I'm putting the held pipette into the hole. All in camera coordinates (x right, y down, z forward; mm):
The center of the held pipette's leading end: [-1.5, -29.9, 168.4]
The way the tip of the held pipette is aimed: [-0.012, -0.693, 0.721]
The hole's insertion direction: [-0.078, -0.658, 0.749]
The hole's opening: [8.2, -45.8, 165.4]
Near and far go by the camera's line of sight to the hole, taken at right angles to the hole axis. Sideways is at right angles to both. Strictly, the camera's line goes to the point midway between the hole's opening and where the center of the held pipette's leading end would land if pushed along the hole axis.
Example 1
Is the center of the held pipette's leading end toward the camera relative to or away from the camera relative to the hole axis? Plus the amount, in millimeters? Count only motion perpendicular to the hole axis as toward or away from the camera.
12 mm away
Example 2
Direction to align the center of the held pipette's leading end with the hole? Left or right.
Right
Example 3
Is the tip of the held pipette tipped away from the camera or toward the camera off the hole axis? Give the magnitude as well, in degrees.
1.8° toward
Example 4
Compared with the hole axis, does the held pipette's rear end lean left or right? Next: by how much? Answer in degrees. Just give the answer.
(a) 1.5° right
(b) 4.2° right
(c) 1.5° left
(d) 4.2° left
d
